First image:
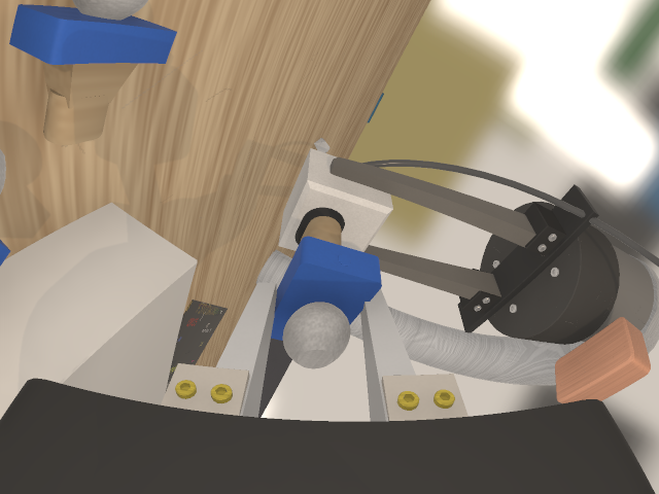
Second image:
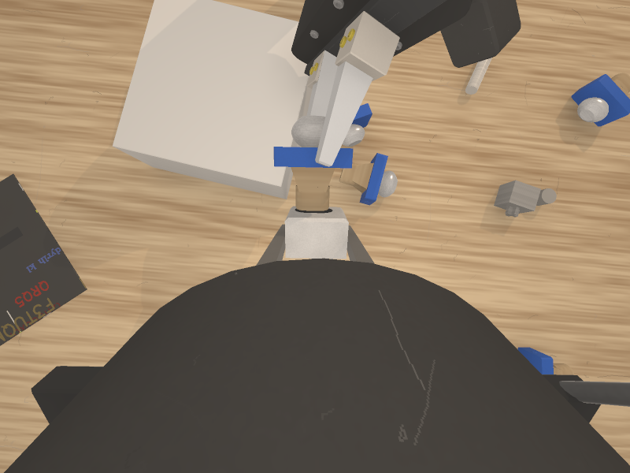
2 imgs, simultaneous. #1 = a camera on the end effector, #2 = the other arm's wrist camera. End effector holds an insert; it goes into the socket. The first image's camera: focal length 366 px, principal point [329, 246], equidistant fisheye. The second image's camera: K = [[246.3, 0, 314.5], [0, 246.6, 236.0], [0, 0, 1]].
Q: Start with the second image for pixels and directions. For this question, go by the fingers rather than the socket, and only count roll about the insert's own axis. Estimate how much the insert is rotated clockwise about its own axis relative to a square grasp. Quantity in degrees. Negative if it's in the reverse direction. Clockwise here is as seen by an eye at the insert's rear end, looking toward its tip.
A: 19
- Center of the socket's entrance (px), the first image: [319, 231]
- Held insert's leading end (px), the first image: [320, 235]
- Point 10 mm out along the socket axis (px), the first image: [318, 249]
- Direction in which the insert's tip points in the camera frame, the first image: [0.01, -0.72, 0.70]
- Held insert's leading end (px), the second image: [312, 208]
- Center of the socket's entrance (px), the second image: [313, 210]
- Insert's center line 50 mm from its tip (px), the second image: [313, 124]
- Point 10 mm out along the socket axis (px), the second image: [314, 194]
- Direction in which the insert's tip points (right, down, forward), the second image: [-0.02, 0.95, 0.32]
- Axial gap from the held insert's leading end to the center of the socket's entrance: 0.0010 m
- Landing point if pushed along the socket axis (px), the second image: [312, 210]
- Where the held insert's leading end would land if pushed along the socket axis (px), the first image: [320, 233]
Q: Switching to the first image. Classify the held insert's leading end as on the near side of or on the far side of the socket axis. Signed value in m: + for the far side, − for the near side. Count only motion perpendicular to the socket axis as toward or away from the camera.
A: 0.0011
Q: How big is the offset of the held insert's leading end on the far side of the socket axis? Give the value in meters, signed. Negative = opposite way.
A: 0.0011
